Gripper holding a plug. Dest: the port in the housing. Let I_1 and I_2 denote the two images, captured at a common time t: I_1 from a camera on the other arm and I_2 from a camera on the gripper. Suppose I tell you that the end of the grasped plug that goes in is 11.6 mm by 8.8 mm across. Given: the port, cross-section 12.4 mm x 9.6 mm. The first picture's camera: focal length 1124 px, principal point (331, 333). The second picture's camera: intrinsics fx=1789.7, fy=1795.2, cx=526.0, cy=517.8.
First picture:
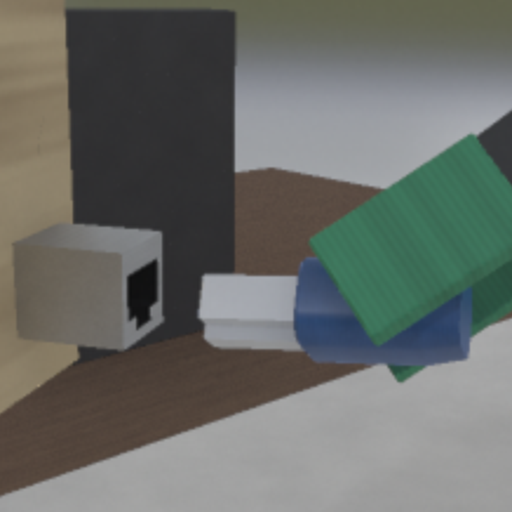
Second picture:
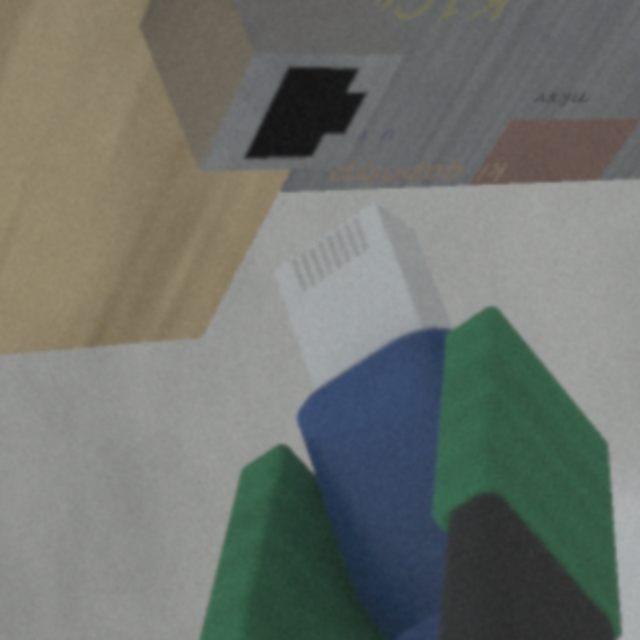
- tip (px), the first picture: (212, 307)
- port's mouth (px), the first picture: (143, 289)
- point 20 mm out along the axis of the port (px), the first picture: (266, 301)
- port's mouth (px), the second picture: (300, 114)
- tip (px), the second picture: (343, 247)
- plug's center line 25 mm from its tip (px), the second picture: (430, 481)
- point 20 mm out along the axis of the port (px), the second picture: (380, 290)
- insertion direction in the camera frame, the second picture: [-0.39, -0.85, 0.35]
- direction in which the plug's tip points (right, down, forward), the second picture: [-0.34, -0.86, 0.39]
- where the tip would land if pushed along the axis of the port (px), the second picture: (295, 138)
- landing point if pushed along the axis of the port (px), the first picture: (134, 299)
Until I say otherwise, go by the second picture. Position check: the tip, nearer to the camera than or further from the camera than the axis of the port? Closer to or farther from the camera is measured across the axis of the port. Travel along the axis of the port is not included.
further
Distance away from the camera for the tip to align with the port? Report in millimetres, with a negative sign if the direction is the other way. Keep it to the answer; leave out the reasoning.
-3
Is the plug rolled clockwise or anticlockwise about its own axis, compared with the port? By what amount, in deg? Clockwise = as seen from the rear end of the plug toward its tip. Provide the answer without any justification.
clockwise, 32°
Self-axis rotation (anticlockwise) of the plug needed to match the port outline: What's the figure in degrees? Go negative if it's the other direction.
+32
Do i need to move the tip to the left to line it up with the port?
no
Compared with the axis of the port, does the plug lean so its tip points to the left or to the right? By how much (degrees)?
right, 3°
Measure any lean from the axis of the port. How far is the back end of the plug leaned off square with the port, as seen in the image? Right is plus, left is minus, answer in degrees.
-3°
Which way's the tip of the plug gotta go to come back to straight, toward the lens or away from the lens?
Toward
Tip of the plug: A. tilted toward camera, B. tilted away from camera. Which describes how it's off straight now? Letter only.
B
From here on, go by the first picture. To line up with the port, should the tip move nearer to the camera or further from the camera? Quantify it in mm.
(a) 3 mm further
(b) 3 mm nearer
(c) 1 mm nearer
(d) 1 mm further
a
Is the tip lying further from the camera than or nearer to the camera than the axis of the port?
nearer
